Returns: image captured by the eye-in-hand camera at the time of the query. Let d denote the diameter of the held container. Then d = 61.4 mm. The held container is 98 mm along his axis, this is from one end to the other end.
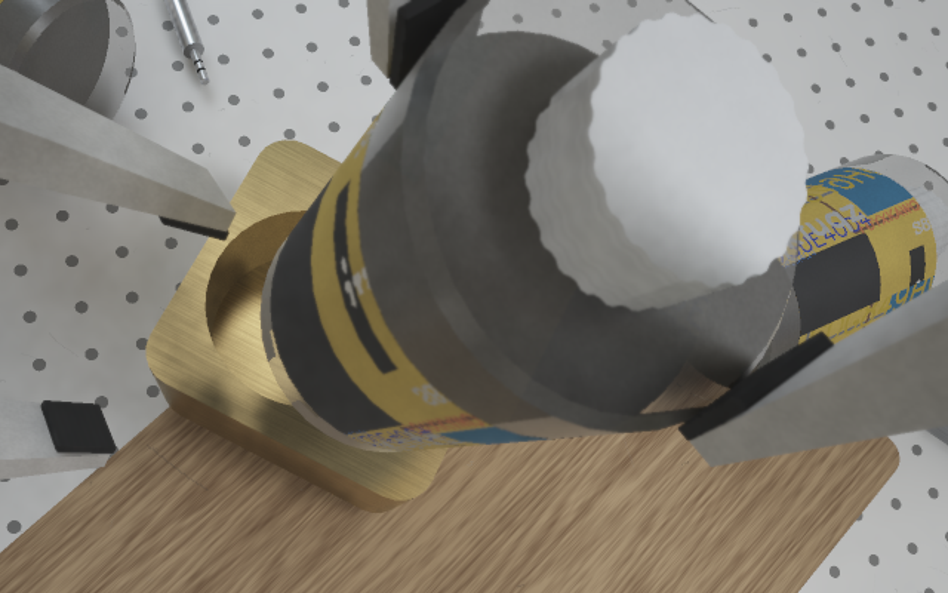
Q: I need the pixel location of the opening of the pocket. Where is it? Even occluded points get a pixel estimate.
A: [310, 306]
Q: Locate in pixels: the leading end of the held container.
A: [383, 325]
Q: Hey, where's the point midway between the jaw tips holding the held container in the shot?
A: [567, 225]
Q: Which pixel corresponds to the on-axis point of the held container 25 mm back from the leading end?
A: [426, 302]
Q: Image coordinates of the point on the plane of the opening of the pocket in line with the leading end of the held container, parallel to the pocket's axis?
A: [358, 376]
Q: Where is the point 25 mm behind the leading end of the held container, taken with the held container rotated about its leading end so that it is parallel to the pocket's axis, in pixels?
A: [404, 284]
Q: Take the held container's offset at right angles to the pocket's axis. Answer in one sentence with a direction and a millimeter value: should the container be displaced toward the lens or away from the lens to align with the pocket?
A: It should be displaced 16 mm away from the lens.
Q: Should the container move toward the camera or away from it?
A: away
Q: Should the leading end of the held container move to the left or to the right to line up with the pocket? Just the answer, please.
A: left
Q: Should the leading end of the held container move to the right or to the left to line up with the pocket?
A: left
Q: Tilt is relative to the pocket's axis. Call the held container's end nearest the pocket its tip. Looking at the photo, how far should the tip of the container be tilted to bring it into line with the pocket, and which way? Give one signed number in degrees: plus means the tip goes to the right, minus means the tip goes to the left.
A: 13°
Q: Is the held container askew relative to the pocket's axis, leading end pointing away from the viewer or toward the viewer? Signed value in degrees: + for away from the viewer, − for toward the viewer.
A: +4
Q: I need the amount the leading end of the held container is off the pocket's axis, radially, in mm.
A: 26
